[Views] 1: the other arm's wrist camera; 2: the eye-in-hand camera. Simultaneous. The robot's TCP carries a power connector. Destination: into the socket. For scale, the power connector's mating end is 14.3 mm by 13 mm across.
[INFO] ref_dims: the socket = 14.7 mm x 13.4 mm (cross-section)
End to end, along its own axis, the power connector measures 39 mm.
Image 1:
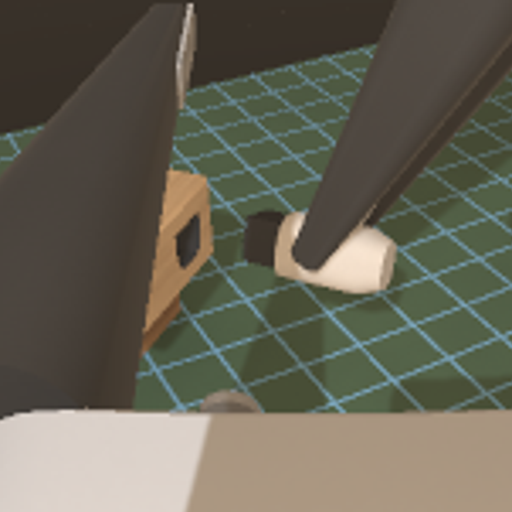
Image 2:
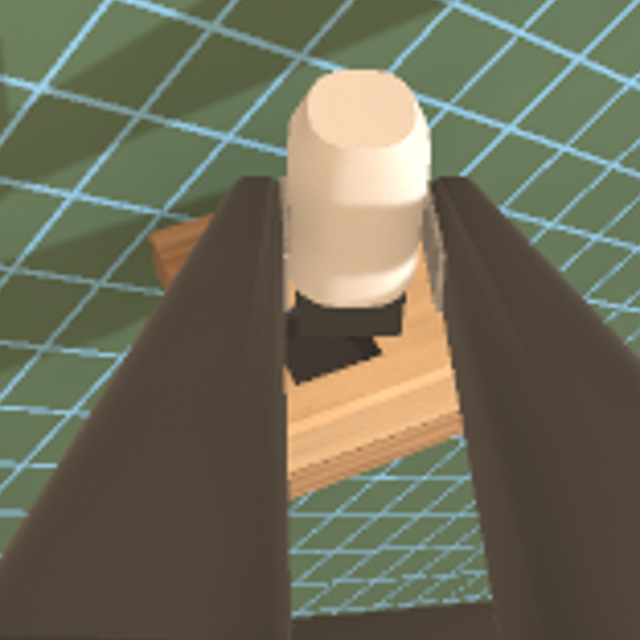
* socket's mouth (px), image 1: (188, 242)

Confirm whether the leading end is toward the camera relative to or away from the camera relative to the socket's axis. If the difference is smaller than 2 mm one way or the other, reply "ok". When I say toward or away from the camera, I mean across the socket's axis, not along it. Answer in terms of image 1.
toward

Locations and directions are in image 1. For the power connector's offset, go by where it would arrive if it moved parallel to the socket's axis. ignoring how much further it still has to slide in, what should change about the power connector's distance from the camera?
make it farther
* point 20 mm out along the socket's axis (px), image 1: (252, 256)
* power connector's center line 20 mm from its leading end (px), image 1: (320, 250)

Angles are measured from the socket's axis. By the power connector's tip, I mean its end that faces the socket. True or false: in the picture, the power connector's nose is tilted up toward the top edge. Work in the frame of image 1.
True
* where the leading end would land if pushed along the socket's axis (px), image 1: (187, 221)

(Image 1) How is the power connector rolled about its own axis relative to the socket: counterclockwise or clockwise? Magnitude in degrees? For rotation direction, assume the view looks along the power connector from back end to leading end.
22.3° clockwise
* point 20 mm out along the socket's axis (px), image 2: (328, 263)
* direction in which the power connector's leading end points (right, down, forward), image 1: [-0.93, -0.16, 0.35]
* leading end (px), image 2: (347, 299)
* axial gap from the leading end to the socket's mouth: 20.6 mm
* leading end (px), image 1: (253, 235)
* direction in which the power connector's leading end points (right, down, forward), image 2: [0.00, 0.62, 0.79]
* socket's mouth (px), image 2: (322, 335)
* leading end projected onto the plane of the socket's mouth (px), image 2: (339, 372)
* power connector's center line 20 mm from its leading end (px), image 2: (354, 210)

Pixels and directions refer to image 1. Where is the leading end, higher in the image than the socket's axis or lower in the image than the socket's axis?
higher

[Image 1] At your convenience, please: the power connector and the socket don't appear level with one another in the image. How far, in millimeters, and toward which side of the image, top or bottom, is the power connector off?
Toward the top, 5.8 mm

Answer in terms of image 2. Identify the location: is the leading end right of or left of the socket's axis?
right
